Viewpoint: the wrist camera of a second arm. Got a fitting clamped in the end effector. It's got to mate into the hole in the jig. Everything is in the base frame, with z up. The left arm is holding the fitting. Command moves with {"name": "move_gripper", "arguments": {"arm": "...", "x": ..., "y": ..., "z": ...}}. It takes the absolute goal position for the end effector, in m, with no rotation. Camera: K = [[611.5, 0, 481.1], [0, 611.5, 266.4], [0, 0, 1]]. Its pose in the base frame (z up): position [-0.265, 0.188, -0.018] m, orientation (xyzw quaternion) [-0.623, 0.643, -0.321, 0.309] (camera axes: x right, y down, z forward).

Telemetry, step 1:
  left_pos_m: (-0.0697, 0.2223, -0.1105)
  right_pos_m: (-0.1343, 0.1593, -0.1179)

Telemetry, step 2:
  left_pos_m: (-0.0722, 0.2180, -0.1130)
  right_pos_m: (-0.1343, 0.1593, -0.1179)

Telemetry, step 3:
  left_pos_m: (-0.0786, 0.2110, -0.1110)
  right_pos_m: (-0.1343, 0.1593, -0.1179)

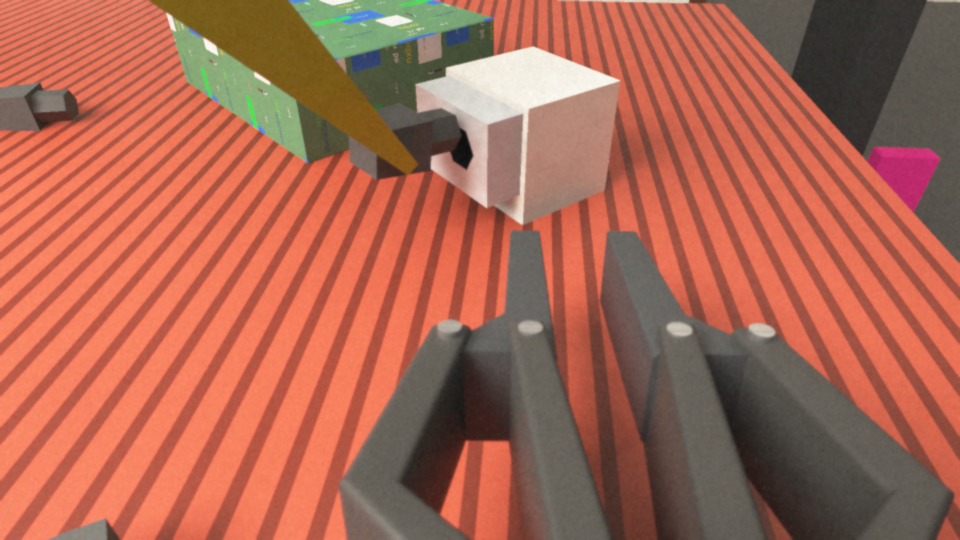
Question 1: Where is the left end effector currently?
(-0.0786, 0.2110, -0.1110)
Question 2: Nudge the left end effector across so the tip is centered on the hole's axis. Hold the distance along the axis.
{"name": "move_gripper", "arguments": {"arm": "left", "x": -0.0791, "y": 0.2106, "z": -0.1187}}
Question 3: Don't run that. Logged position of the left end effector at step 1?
(-0.0697, 0.2223, -0.1105)
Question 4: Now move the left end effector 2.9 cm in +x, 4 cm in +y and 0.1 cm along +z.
{"name": "move_gripper", "arguments": {"arm": "left", "x": -0.0496, "y": 0.2510, "z": -0.1100}}
